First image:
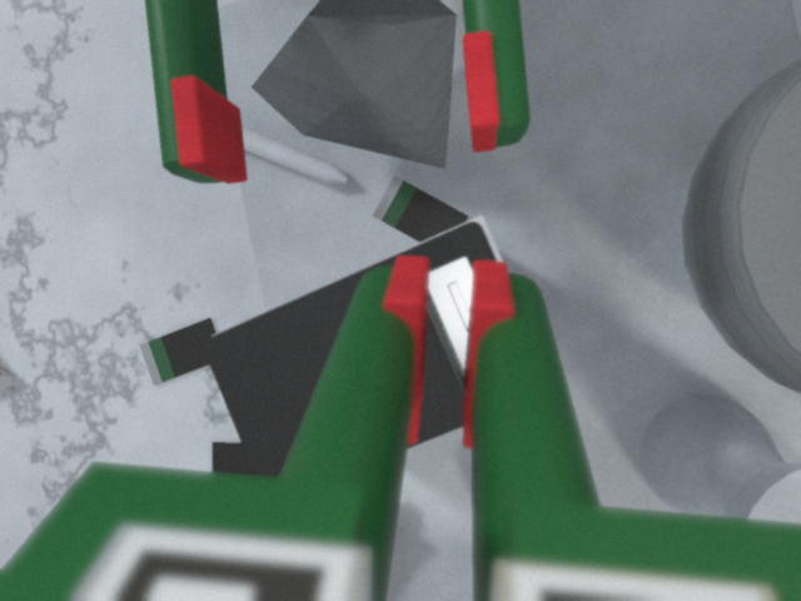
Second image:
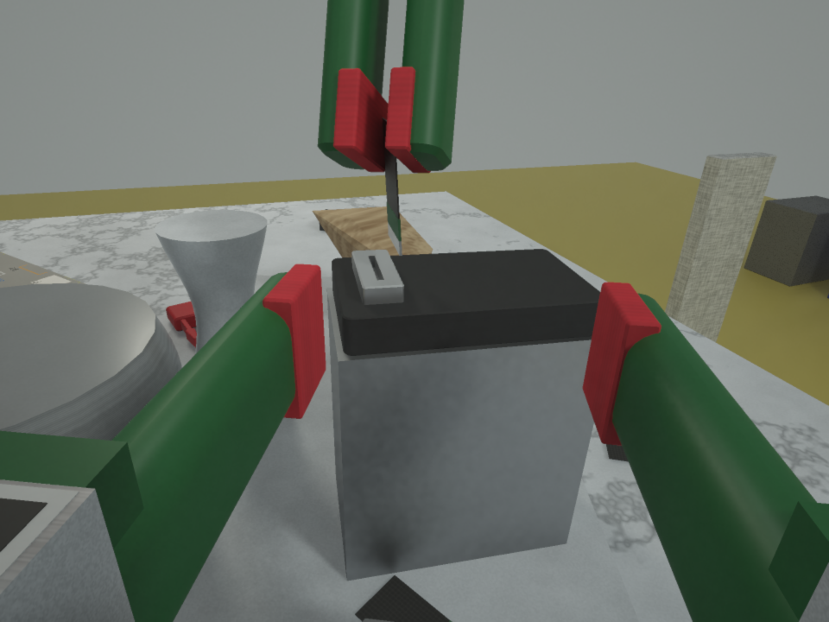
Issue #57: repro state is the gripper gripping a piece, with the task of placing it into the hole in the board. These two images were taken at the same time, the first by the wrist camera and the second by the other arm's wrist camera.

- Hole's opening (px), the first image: (468, 322)
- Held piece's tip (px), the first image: (445, 337)
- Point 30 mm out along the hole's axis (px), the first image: (463, 329)
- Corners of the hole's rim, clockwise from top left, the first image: (447, 285), (455, 282), (489, 360), (481, 363)
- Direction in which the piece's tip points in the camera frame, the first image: [0.08, 0.02, 1.00]
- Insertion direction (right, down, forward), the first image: [0.14, -0.01, 0.99]
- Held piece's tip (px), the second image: (394, 244)
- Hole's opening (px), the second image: (376, 266)
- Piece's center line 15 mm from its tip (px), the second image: (391, 191)
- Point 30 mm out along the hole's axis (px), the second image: (375, 157)
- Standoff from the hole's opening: 5.9 mm
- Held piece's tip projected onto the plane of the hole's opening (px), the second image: (394, 264)
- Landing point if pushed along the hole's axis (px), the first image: (447, 335)
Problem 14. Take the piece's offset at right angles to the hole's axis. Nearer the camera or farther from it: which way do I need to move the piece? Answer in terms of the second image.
Nearer the camera.
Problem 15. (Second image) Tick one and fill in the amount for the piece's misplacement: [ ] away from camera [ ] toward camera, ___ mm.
Away from camera, 1.7 mm
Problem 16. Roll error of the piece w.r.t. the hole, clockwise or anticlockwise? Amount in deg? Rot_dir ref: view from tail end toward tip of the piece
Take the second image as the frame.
0 degrees
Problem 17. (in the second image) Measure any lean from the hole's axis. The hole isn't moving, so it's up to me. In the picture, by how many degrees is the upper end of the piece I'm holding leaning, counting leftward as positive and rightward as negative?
4°
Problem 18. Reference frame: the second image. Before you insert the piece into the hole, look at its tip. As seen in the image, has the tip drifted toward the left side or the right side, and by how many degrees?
The right side, 4 degrees
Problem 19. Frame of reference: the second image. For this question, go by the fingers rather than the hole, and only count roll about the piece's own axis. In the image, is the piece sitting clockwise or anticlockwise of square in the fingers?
anticlockwise
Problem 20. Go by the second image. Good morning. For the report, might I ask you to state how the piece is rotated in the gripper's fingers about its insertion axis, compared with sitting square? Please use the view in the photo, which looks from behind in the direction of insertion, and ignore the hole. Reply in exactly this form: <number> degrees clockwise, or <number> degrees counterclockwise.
27 degrees counterclockwise
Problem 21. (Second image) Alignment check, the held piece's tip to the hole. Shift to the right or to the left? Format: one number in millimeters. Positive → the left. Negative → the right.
5.3
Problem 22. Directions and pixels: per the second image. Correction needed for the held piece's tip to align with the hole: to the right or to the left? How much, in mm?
5.3 mm left
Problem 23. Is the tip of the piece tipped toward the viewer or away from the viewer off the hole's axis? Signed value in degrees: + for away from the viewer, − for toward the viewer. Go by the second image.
0
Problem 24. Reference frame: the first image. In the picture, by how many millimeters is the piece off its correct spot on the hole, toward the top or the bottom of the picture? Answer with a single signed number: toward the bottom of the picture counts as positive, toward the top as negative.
+2.9 mm
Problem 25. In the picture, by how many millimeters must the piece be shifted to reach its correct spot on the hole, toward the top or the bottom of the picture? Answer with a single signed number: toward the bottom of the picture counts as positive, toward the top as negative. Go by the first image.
-2.9 mm
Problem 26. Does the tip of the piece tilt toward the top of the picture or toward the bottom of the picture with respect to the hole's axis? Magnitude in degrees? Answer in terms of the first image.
1 degree down
